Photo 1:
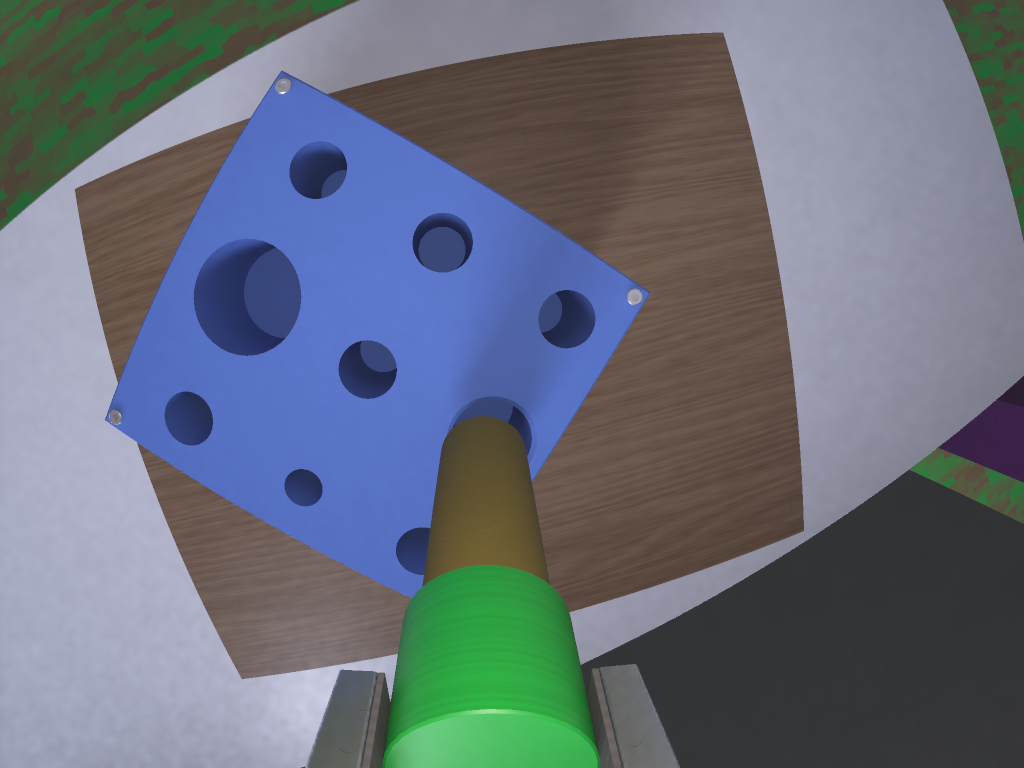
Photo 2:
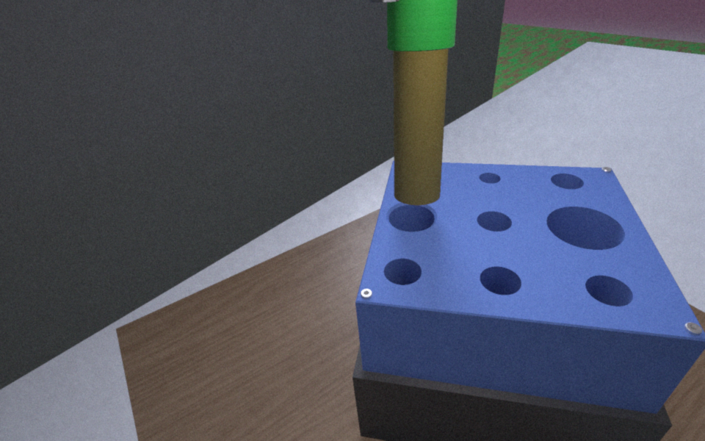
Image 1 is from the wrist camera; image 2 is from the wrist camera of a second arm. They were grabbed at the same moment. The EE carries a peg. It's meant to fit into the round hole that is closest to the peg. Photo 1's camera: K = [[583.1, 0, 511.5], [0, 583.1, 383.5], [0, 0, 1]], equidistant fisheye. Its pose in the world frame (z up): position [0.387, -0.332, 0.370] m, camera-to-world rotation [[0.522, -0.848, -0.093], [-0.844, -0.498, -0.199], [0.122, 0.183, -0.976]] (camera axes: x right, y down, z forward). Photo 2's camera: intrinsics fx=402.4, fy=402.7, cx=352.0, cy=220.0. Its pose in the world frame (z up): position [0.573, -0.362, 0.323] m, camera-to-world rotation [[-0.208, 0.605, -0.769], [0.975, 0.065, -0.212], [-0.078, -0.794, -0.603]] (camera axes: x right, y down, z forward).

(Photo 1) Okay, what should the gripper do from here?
Tilt the peg's back end 6 degrees right and 6 degrees towards the camera, pivoting on its leading end. Move the peg 4.6 mm right. Then push it straight in.

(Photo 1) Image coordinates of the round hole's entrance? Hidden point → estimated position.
[492, 440]

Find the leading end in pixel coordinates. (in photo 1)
[483, 455]

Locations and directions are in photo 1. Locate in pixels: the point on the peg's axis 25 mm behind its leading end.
[484, 488]

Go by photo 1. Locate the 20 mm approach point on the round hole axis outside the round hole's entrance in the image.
[496, 456]

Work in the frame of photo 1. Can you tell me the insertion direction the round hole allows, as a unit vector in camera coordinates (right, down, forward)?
[-0.12, -0.18, 0.98]

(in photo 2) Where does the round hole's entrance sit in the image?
[411, 215]

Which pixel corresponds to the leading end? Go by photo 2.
[416, 195]

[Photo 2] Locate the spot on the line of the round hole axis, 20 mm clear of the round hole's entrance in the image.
[411, 192]

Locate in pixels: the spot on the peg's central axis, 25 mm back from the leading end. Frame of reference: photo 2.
[417, 160]

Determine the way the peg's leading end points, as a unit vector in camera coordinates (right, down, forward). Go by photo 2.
[0.05, 0.88, 0.48]

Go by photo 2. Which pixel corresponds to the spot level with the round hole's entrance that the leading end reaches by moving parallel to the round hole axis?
[416, 213]

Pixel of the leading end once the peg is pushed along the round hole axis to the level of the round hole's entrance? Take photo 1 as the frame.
[480, 443]
